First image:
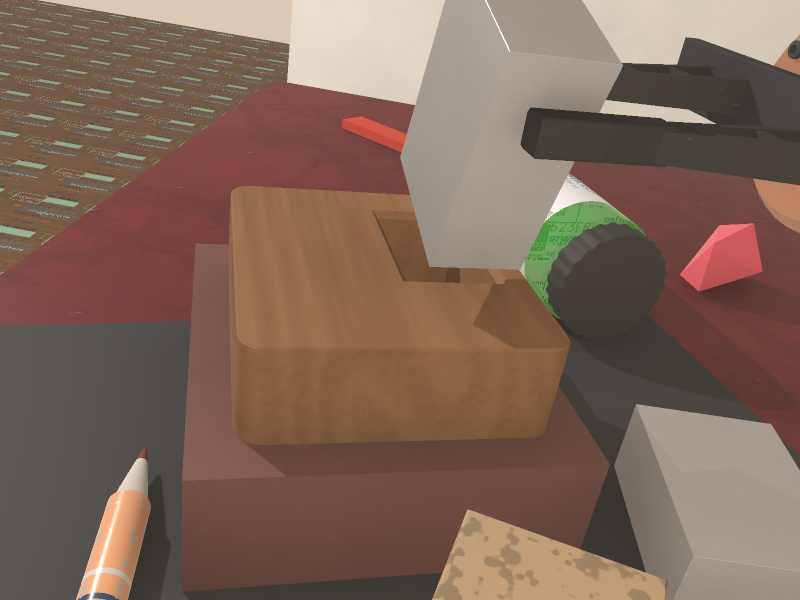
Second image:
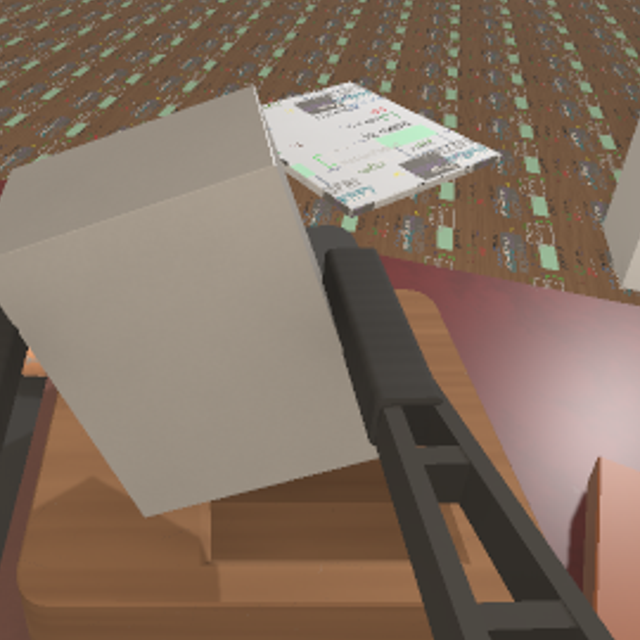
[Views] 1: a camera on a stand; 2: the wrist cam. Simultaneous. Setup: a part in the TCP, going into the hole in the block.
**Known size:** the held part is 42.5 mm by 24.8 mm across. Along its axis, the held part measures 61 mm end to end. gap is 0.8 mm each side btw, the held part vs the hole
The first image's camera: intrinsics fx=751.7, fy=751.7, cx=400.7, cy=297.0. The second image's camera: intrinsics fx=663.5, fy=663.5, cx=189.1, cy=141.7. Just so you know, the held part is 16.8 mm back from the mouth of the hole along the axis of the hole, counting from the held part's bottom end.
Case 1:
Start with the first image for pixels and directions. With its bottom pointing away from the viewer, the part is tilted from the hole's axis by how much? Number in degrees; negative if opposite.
18
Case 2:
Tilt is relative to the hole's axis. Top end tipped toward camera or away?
toward
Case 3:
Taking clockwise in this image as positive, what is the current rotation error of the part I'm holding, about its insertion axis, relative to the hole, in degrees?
-2°
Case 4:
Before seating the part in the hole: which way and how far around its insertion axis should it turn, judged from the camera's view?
clockwise 2°
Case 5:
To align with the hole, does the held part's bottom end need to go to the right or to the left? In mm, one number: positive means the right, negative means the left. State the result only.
-4
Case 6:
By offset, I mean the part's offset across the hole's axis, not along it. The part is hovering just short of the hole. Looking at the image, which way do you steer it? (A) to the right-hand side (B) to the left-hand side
B
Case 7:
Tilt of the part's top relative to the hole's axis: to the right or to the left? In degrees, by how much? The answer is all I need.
8 deg right
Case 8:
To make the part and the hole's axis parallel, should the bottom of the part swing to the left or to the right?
right
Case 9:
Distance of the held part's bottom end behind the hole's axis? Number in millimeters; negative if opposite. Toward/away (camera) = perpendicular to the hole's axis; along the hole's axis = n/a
-14
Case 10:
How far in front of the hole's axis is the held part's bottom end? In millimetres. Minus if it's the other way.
14
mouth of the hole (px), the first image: [435, 244]
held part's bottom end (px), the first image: [457, 211]
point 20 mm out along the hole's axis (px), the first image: [446, 181]
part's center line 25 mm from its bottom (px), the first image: [485, 137]
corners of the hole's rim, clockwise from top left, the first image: [378, 212], [457, 216], [500, 280], [408, 278]
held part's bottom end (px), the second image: [252, 426]
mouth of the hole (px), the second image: [321, 485]
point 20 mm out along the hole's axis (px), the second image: [330, 416]
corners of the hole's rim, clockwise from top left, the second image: [208, 429], [413, 429], [456, 553], [211, 553]
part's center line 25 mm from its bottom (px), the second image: [207, 335]
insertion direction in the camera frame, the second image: [0.01, 0.88, 0.47]
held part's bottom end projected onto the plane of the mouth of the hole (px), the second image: [249, 484]
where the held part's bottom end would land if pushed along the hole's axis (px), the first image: [446, 266]
